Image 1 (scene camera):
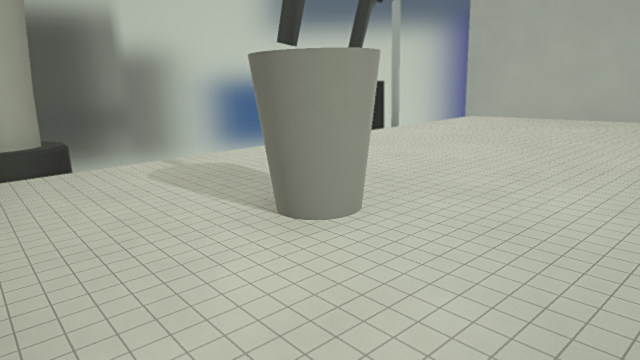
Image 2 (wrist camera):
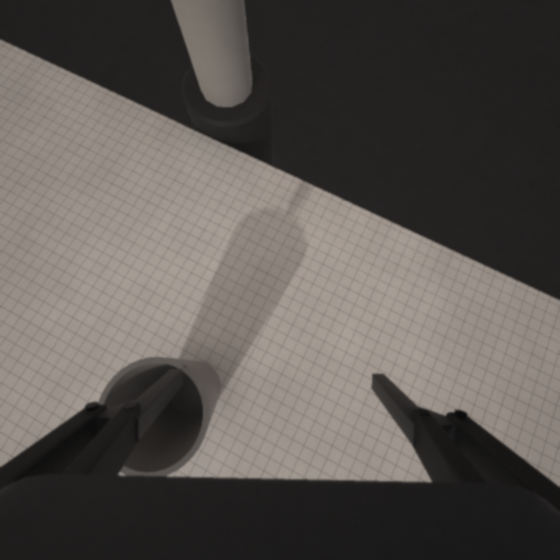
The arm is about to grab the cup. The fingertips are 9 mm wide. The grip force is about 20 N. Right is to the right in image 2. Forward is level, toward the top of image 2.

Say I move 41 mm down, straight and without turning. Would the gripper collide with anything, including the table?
Yes.

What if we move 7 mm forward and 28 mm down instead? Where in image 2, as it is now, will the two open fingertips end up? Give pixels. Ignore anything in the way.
[197, 360] and [357, 363]

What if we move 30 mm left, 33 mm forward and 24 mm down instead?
[152, 320] and [311, 324]

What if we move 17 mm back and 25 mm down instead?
[194, 399] and [360, 403]

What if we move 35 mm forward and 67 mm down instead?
[213, 320] and [341, 323]

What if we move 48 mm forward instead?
[188, 293] and [366, 297]

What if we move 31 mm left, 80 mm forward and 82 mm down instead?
[185, 271] and [302, 274]

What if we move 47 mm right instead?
[265, 377] and [454, 381]

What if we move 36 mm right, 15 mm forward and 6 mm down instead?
[248, 349] and [427, 353]
